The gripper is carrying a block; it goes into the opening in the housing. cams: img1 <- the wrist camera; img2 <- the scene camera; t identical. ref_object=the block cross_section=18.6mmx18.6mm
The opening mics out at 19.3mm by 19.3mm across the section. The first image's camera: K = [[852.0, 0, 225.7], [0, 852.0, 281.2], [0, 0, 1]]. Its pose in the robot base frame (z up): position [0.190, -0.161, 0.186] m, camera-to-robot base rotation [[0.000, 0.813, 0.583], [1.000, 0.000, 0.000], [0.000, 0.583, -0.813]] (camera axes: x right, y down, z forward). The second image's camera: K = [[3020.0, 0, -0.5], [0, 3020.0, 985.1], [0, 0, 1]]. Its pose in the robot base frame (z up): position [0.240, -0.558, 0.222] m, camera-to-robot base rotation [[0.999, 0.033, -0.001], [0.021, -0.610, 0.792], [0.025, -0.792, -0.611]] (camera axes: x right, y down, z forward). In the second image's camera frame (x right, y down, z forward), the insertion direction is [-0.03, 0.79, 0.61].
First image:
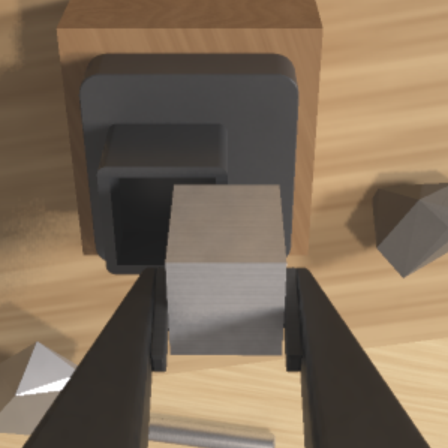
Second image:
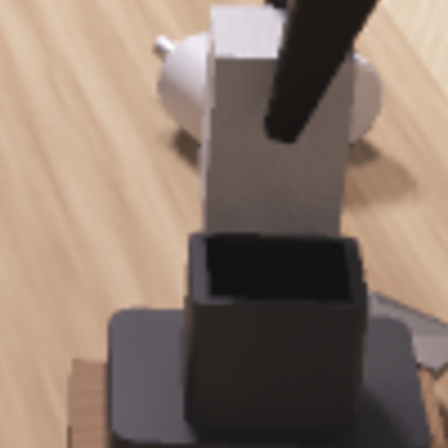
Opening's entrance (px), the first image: (164, 223)
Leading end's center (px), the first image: (226, 229)
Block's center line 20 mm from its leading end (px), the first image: (226, 294)
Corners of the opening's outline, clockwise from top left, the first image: (109, 177), (215, 177), (216, 265), (117, 265)
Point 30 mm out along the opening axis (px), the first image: (153, 322)
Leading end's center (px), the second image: (267, 206)
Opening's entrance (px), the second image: (277, 269)
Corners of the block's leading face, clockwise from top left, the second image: (198, 177), (330, 181), (339, 236), (202, 232)
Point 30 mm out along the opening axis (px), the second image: (296, 53)
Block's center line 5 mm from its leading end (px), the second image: (270, 172)
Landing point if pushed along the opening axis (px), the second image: (265, 233)
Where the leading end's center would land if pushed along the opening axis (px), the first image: (226, 218)
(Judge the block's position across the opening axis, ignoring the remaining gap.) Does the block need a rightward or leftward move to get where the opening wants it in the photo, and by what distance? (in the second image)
Rightward, 2.1 mm
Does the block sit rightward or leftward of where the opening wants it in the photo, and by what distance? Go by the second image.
Leftward, 2.1 mm
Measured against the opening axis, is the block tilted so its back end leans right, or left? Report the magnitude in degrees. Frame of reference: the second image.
0°
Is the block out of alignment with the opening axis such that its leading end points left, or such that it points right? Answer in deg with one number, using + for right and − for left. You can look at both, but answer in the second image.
0
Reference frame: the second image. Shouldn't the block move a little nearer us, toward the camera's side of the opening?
Yes
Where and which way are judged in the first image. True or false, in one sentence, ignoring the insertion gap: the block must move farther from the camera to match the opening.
True, it must move farther from the camera.
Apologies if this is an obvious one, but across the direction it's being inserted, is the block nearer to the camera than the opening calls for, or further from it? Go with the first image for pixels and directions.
nearer
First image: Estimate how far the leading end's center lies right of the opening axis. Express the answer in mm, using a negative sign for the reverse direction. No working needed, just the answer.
+11.6
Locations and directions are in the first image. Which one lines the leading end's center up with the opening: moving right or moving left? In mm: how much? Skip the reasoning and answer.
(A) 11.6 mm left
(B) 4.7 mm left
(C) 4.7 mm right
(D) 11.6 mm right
A
